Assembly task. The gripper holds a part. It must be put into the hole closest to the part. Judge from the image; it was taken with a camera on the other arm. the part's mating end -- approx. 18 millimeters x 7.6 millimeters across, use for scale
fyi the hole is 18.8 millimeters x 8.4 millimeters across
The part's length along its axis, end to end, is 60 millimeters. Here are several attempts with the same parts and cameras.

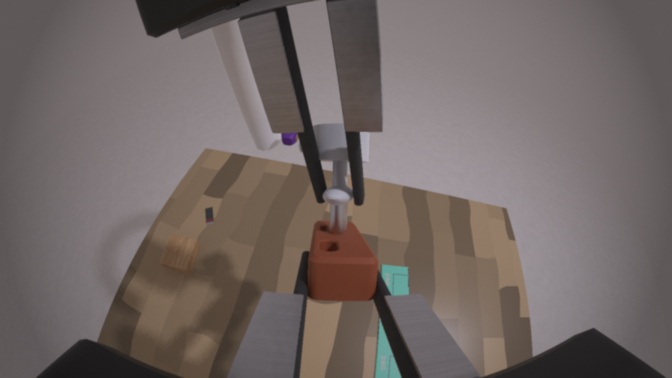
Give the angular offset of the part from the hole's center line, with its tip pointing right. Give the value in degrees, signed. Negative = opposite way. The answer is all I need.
1
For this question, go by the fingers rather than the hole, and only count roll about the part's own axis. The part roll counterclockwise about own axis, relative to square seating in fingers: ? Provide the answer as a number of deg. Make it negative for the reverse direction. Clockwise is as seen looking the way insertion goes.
-3
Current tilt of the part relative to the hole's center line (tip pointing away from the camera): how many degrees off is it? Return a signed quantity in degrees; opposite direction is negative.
2
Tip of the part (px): (338, 230)
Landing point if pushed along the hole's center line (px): (338, 231)

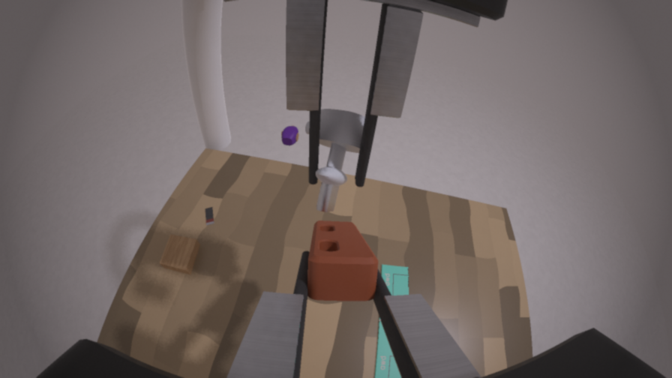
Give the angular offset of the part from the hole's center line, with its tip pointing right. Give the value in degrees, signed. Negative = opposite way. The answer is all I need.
-10
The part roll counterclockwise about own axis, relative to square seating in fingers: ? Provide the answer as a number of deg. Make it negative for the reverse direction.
-23
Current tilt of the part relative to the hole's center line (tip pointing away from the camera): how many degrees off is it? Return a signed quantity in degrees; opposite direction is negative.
0
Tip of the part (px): (324, 210)
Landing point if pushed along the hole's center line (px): (324, 227)
